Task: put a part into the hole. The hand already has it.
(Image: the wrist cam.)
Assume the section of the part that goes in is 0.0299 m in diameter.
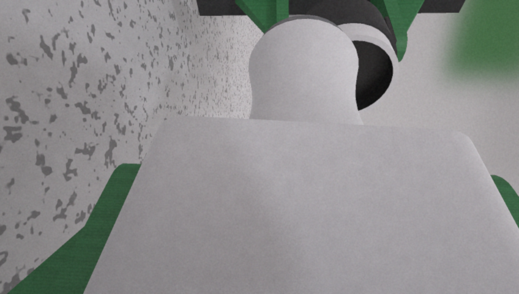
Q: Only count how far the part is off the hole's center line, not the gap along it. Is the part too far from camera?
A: No
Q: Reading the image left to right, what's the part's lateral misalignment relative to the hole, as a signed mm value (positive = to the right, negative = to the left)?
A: -13 mm
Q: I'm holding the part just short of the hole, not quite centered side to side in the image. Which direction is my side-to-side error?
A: Leftward.
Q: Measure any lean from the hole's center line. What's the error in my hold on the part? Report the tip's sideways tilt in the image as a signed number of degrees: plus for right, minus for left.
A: 2°
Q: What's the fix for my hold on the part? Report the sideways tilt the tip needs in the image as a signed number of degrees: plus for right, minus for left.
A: -2°
